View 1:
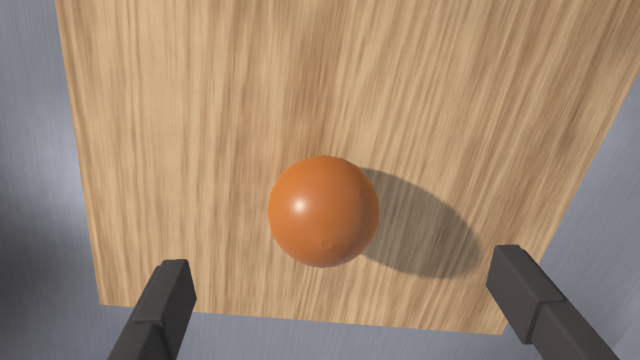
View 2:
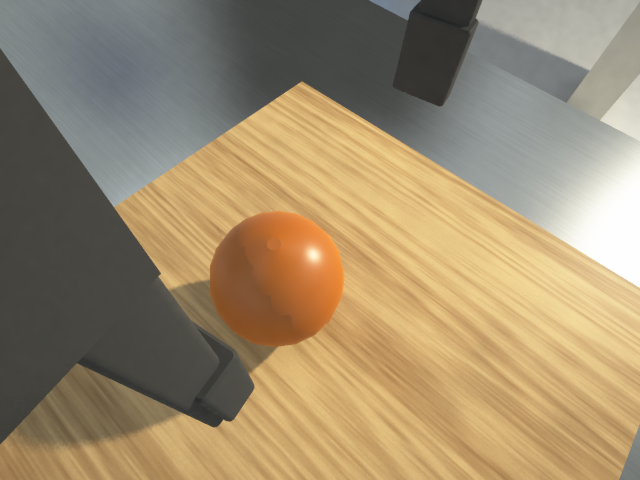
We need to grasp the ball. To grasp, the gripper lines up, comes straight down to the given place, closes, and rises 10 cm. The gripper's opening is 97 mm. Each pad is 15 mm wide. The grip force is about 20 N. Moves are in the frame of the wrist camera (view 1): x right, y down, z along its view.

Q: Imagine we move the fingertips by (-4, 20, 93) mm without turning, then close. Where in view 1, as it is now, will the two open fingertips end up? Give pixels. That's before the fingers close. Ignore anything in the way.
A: (241, 271) and (409, 263)

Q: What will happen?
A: It slips out as the fingers close.

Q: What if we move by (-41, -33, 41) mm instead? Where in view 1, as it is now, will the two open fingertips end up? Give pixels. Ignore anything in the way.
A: (130, 177) and (353, 169)

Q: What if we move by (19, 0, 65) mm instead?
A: (275, 244) and (468, 236)

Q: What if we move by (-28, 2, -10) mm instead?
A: (87, 295) and (412, 280)

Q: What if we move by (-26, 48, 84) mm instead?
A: (197, 326) and (374, 318)

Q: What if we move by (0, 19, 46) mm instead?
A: (228, 294) and (443, 284)

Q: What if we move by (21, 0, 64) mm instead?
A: (279, 244) and (473, 236)

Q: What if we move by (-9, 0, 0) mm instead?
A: (165, 279) and (462, 266)
